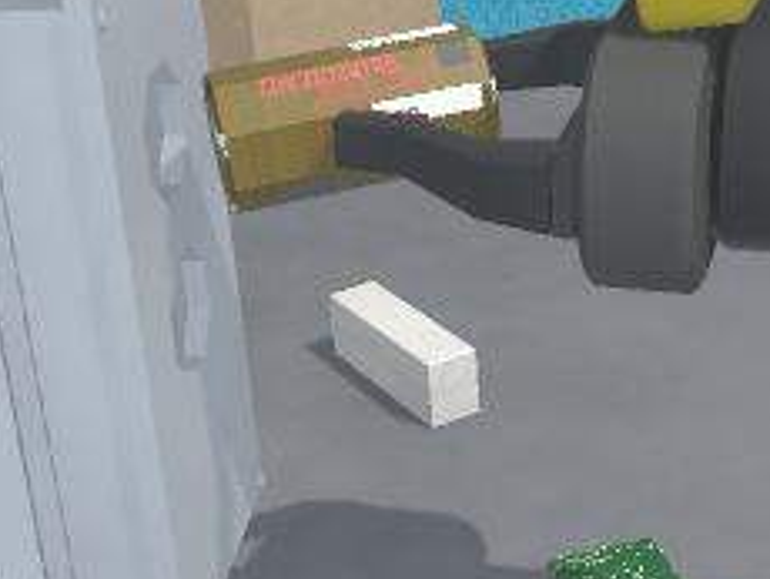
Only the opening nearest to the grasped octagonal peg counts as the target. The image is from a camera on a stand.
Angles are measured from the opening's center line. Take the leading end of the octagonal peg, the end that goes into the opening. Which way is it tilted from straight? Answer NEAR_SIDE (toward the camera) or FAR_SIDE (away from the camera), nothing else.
NEAR_SIDE
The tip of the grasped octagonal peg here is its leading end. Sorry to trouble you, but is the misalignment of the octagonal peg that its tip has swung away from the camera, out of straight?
No
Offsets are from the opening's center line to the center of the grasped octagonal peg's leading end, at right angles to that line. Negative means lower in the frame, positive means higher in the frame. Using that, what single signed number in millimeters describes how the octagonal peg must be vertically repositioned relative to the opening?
+3 mm
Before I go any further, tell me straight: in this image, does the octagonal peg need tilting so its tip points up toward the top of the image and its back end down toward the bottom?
Yes
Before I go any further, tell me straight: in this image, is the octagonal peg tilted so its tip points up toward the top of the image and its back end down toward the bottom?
No
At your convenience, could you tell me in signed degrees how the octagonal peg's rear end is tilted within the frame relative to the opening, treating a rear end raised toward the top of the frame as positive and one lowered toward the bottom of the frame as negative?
+10°
